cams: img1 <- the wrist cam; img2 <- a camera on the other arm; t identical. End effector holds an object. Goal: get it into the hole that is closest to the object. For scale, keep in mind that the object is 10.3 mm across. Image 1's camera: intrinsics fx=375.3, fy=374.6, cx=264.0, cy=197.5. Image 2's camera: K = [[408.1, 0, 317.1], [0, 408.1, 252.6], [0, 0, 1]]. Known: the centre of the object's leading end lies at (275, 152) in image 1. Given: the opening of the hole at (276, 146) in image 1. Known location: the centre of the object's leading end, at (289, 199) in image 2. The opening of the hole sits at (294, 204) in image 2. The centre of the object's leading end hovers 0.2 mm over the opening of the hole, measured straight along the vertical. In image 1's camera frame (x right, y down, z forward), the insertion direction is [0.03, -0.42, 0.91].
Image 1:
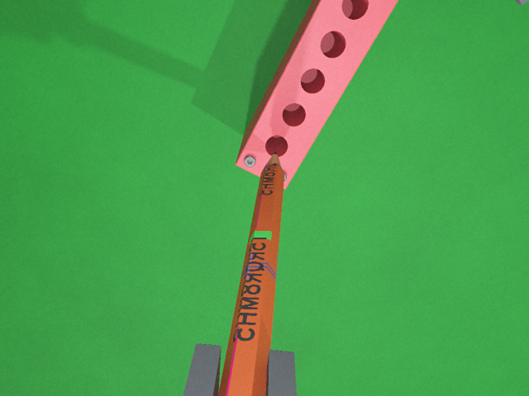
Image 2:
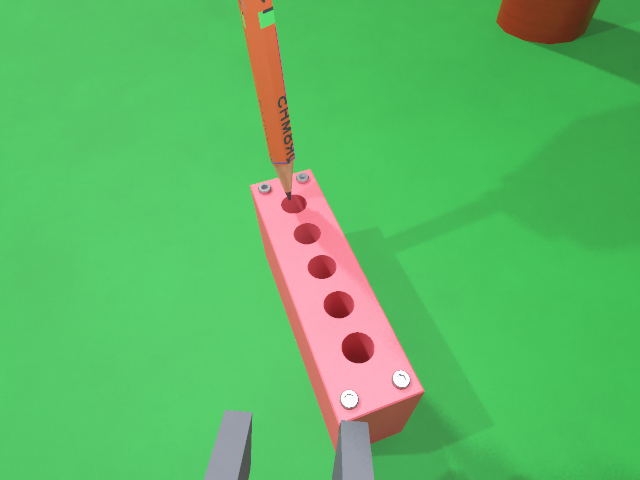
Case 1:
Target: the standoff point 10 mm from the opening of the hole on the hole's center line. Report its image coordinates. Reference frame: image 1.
(276, 152)

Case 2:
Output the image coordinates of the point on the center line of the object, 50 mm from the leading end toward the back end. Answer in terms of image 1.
(267, 211)

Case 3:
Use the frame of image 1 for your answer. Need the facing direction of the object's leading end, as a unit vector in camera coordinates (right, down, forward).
[0.08, -0.53, 0.84]

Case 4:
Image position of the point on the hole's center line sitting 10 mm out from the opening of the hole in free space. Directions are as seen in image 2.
(292, 186)

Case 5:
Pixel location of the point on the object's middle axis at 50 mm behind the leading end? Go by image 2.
(269, 82)

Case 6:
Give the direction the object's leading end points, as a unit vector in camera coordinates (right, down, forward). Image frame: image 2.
[0.09, 0.69, 0.72]

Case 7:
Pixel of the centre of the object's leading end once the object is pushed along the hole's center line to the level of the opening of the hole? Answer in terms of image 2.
(289, 200)

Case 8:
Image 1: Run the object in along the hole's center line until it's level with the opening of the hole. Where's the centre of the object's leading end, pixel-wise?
(275, 152)

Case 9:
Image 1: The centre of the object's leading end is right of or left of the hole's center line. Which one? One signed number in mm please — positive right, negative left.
-0.5

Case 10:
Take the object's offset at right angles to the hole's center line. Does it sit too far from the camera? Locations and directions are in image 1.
Yes.

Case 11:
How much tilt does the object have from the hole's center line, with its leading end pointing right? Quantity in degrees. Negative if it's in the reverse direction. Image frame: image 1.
4

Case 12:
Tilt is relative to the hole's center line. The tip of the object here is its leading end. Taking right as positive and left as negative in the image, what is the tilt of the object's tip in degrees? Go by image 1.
4°

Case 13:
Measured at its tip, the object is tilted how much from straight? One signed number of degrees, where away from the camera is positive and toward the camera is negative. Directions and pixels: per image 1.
-7°

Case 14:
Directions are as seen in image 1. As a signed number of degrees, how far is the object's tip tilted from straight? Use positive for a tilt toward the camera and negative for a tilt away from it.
+7°
